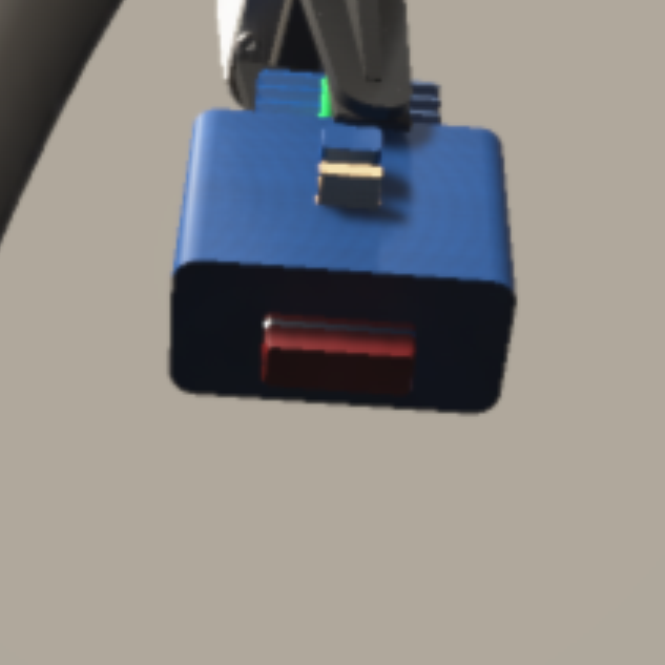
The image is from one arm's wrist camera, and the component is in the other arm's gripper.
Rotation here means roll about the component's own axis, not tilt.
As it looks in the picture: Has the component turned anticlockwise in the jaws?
yes
